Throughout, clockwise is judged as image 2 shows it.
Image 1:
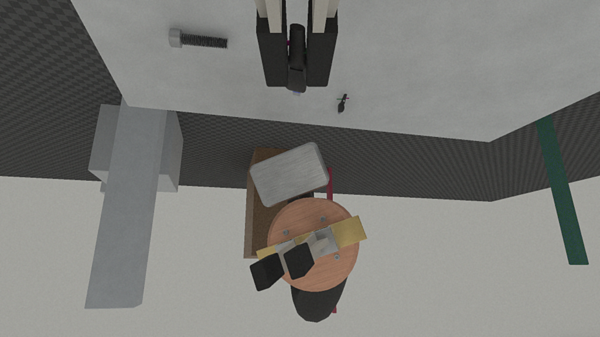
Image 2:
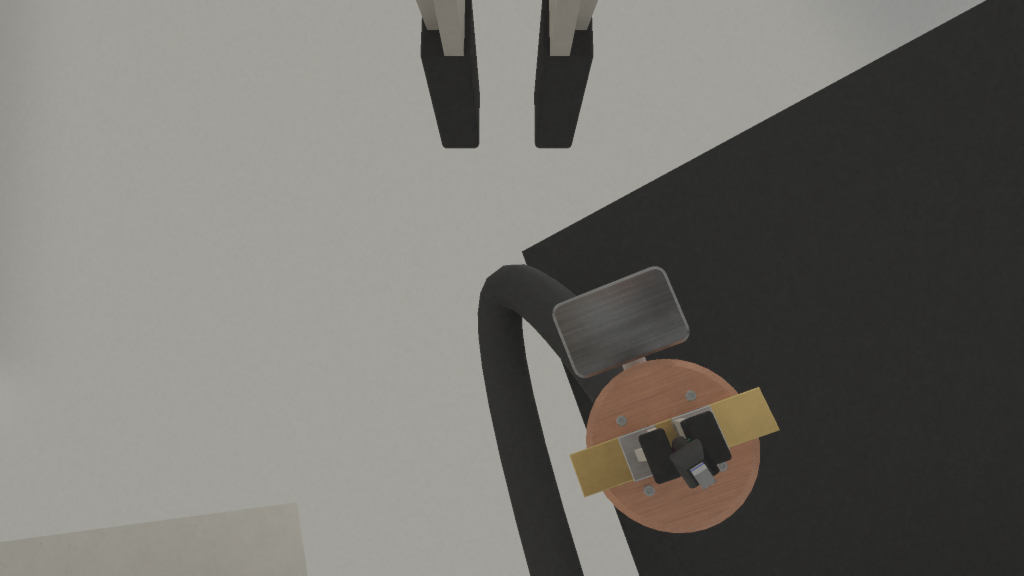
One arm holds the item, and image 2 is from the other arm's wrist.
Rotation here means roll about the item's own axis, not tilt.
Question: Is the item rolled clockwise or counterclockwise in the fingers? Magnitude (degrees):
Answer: counterclockwise, 12°
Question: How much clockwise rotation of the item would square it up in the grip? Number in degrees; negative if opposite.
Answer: 12
